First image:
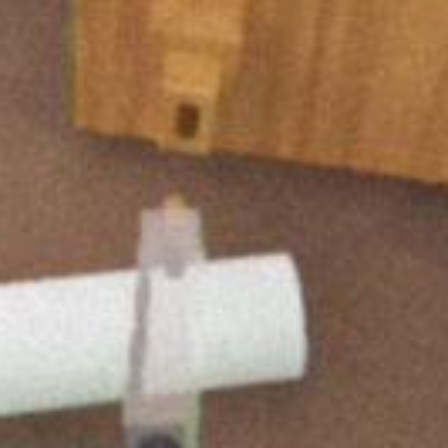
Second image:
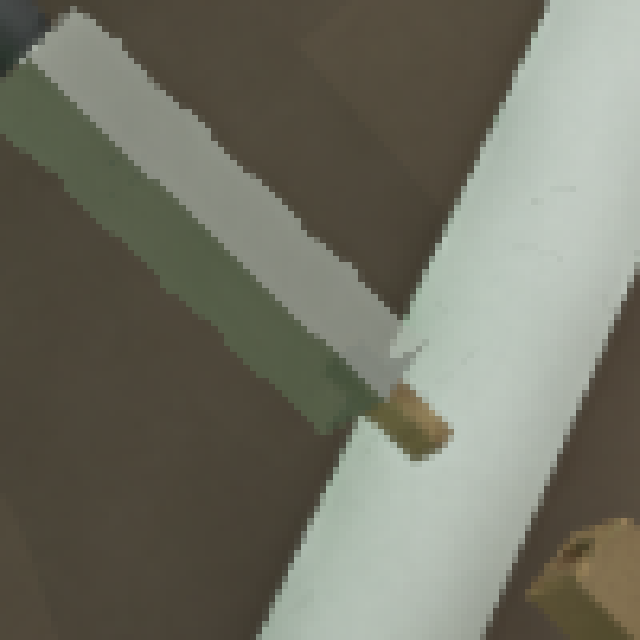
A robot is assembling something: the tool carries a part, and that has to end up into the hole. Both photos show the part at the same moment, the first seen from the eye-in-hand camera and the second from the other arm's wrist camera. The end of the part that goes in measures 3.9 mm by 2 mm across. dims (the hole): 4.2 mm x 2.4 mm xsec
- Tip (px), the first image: (176, 212)
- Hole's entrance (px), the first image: (187, 122)
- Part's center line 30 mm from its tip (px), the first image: (163, 404)
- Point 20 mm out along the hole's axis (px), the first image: (175, 237)
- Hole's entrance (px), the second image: (573, 553)
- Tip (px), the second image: (435, 447)
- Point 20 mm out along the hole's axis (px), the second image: (355, 341)
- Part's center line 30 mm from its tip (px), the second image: (103, 129)
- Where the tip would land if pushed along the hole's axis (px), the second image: (550, 559)
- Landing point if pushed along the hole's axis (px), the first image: (182, 152)
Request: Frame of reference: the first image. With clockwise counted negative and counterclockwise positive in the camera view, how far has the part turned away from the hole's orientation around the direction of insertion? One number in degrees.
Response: +11°
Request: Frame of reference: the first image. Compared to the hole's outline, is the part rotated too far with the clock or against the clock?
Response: against
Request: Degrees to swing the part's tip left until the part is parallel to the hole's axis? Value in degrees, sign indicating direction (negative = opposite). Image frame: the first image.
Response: -1
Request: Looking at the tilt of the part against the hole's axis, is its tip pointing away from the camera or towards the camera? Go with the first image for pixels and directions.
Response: Away
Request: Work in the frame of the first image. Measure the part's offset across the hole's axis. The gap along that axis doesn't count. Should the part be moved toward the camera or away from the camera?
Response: toward the camera
